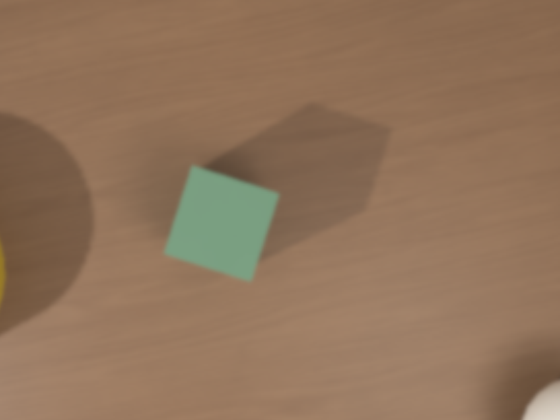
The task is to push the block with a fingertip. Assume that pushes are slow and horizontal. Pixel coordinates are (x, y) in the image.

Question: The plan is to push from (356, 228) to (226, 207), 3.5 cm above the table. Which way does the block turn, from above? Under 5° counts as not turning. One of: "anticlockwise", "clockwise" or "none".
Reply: anticlockwise

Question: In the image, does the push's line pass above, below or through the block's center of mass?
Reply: Above it

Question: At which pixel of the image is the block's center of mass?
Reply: (220, 221)
